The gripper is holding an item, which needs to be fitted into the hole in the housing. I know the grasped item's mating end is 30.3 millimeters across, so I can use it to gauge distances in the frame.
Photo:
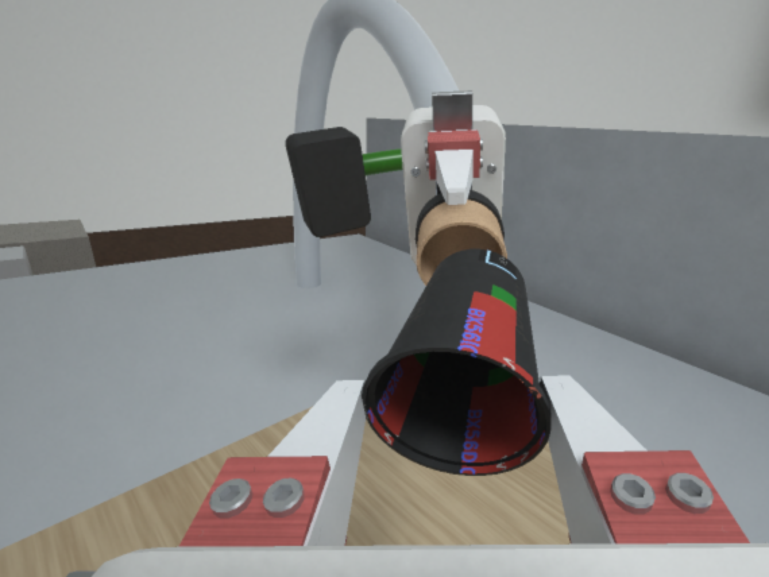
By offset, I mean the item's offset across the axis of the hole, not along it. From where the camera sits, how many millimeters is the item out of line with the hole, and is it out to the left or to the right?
4.6 mm, to the right
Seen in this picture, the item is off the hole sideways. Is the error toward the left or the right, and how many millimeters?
Toward the right, 4.6 mm
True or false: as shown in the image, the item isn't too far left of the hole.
True
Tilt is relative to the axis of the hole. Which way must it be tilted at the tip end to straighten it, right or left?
left
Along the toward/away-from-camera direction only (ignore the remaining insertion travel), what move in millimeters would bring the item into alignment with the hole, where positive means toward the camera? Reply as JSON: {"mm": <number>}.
{"mm": -8.5}
